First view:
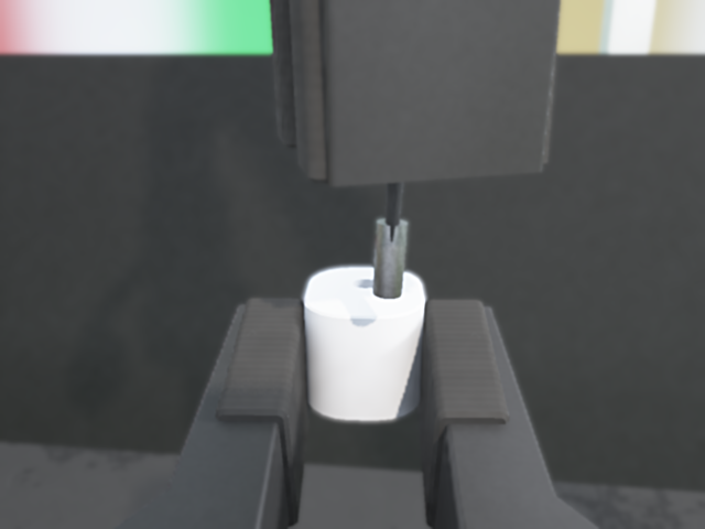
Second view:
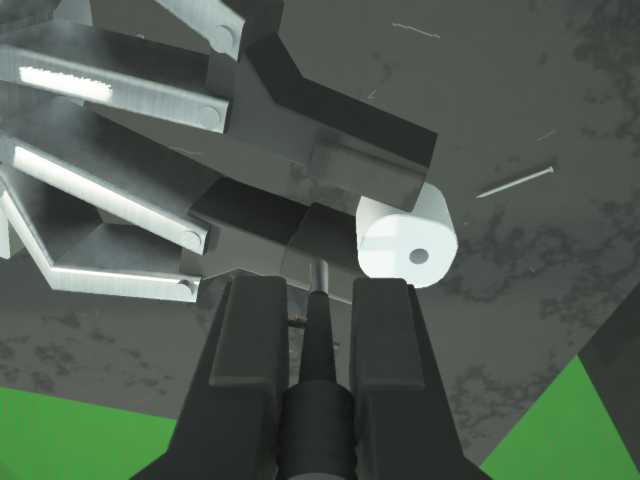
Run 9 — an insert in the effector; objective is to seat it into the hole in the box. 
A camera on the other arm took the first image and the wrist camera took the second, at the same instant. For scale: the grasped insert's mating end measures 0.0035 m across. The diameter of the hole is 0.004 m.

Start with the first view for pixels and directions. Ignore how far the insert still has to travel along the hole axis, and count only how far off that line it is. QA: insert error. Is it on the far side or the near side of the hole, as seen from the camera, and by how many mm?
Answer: Near side, 20.1 mm
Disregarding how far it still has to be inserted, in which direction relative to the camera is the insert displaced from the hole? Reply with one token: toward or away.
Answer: toward
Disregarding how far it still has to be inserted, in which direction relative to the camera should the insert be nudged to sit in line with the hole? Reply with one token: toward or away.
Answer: away
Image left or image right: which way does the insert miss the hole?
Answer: Image right
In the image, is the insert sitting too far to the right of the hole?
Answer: Yes
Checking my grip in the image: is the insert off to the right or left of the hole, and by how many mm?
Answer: Right, 2.9 mm
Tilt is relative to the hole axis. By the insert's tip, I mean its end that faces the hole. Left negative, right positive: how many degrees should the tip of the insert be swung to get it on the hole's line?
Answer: 3°
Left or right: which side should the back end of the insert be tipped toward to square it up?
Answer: Left
